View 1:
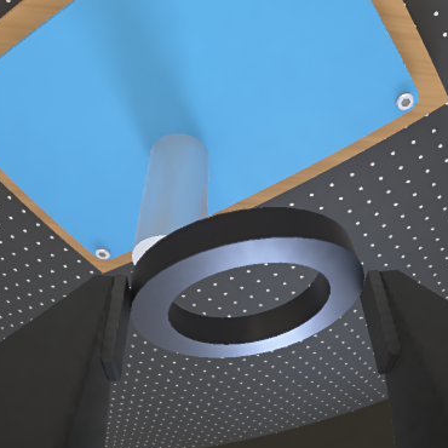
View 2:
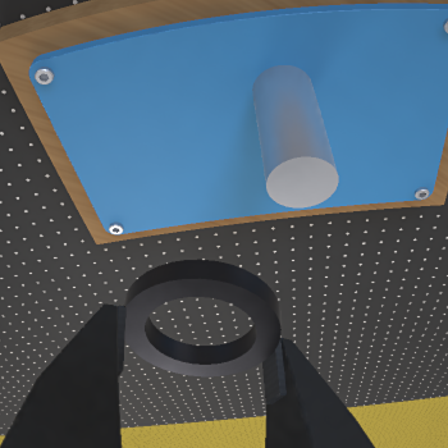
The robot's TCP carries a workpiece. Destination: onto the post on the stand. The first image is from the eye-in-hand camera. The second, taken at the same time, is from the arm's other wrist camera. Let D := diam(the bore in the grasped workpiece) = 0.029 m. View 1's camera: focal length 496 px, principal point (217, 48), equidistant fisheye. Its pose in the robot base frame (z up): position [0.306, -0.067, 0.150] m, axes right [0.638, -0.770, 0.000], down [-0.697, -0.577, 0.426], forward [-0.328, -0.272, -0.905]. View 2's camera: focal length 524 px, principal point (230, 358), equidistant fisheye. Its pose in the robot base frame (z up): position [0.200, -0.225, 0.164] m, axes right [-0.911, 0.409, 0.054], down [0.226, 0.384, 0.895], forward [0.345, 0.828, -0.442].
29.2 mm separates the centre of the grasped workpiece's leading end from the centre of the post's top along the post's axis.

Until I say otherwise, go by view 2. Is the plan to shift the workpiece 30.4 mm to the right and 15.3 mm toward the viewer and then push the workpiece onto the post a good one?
Not yet. Swing the workpiece's rear end 4 deg to the right and 8 deg away from the viewer, pivoting on its leading end. Then make that move, and push it straight on.
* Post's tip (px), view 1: (169, 260)
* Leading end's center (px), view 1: (244, 279)
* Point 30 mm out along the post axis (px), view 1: (160, 356)
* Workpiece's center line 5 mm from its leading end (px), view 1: (249, 302)
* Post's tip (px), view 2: (302, 183)
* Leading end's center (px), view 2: (202, 314)
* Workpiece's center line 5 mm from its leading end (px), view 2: (200, 329)
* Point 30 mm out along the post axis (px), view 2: (319, 272)
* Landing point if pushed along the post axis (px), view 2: (199, 229)
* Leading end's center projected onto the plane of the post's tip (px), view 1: (239, 179)
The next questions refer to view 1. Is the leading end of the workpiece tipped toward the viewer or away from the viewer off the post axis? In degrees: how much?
5 deg toward
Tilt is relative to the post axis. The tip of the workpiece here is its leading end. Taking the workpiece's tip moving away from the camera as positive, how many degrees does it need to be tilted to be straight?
5°
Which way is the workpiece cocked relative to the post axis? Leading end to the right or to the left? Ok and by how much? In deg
8 deg left
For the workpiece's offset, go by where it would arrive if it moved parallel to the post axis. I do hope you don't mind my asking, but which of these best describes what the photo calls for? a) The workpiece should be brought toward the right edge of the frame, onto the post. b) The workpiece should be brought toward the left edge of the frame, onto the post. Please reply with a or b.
b
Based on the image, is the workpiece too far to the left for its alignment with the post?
No
